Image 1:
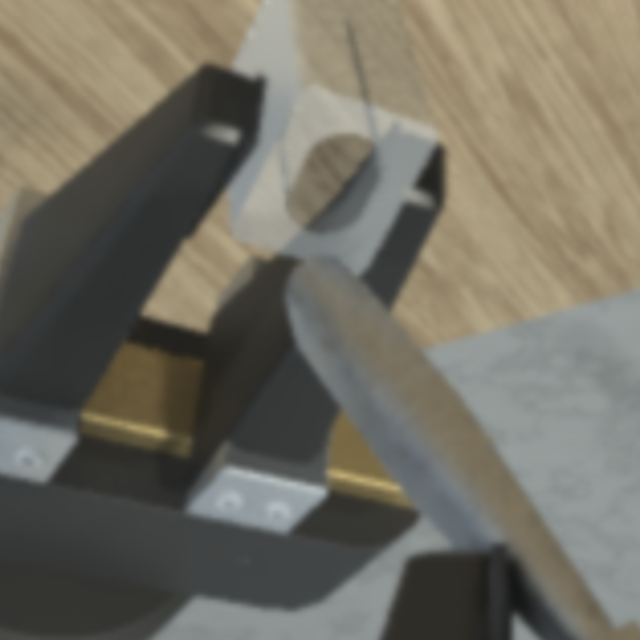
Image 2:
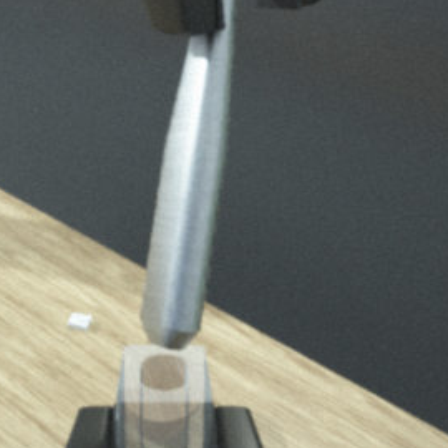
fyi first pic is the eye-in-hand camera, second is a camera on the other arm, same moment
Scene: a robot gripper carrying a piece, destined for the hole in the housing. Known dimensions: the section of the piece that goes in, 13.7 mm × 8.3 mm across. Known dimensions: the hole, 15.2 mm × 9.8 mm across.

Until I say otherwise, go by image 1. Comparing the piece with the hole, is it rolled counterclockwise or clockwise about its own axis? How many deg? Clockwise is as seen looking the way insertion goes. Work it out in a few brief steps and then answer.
Across its leading end, its midline runs from (293, 300) to (333, 286)
Matched to the hole, that would run from (294, 289) to (332, 297)
So it's rolled about 34° counterclockwise
So: 34 deg counterclockwise
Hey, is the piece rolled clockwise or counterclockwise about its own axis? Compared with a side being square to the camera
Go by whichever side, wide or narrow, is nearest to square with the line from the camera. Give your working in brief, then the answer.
Across its leading end, its midline runs from (293, 300) to (333, 286)
Square to the camera, that would run from (296, 306) to (330, 280)
So it's rolled about 21° clockwise
So: Clockwise
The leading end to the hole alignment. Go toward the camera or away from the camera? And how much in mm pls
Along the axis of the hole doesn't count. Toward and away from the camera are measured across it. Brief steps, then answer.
Image 1: leading end at (313, 293), hole at (335, 184)
Image 2: leading end at (166, 344), hole at (164, 371)
Let g be the gap along the axis, d the offset away from image 1's camera, and s the offset to the right in image 1
s ≈ -4.6 mm
In image 1 it looks 12.5 mm out along the axis: 0.54 g + 0.84 d + 0.02 s = 12.5
In image 2 it looks 4.8 mm out along the axis: 0.88 g - 0.41 d + 0.25 s = 4.8
Solving: g = 10.6 mm, d = 8.2 mm
So: 8.2 mm toward
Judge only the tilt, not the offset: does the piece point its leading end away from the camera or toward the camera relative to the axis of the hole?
Away
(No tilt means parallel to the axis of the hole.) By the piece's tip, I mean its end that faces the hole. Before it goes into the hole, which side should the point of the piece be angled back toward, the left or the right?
It should be angled back toward the right.
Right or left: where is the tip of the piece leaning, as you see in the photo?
left
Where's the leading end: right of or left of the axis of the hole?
Left
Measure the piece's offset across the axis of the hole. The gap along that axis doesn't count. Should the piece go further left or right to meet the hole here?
right
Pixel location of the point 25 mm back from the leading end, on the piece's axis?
(388, 389)
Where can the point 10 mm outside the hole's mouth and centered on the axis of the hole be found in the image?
(343, 228)
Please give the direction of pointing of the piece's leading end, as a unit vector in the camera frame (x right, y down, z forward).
[-0.48, -0.32, 0.82]
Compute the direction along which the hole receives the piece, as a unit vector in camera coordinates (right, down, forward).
[-0.24, -0.50, 0.83]
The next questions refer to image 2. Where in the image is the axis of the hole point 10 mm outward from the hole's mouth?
(164, 326)
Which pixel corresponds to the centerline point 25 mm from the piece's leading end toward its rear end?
(186, 211)
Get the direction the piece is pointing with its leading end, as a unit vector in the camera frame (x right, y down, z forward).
[-0.15, 0.99, 0.01]
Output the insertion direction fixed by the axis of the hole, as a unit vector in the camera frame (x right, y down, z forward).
[0.00, 0.96, 0.27]
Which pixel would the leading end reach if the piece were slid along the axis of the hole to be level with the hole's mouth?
(166, 395)
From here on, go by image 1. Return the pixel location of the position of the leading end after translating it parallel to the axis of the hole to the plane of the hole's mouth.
(306, 244)
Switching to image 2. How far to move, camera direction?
9.4 mm away from the camera.
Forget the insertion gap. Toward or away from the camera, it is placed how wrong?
Too much toward the camera
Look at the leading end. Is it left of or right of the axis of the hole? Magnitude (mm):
0.4 mm right
